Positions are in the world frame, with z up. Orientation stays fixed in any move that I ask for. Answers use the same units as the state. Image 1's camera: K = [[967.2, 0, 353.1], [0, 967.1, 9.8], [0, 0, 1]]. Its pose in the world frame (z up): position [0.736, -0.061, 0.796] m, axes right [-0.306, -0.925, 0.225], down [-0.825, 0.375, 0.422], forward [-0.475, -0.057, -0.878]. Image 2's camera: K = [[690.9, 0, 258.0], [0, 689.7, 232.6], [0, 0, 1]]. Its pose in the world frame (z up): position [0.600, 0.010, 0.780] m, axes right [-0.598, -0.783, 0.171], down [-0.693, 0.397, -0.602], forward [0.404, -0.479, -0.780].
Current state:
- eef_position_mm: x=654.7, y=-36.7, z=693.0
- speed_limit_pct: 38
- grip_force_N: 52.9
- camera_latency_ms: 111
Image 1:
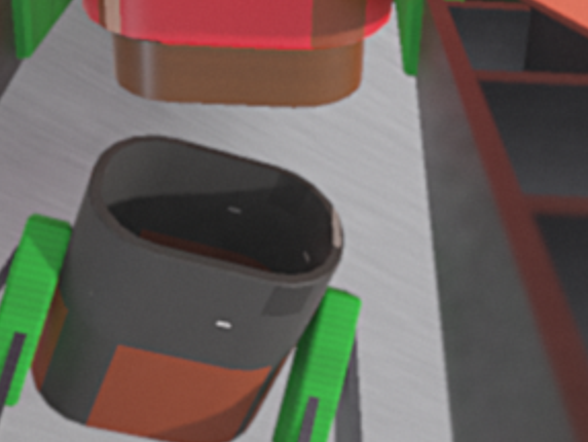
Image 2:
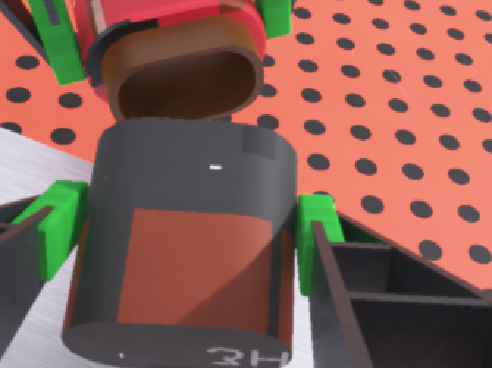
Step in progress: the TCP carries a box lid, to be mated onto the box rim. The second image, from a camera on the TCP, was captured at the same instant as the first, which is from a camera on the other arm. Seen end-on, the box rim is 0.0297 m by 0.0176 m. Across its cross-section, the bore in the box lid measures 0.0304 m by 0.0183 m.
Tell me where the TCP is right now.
x=654.7, y=-36.7, z=693.0
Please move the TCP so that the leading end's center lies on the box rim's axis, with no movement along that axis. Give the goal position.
x=653.8, y=-39.0, z=691.0
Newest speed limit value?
38%
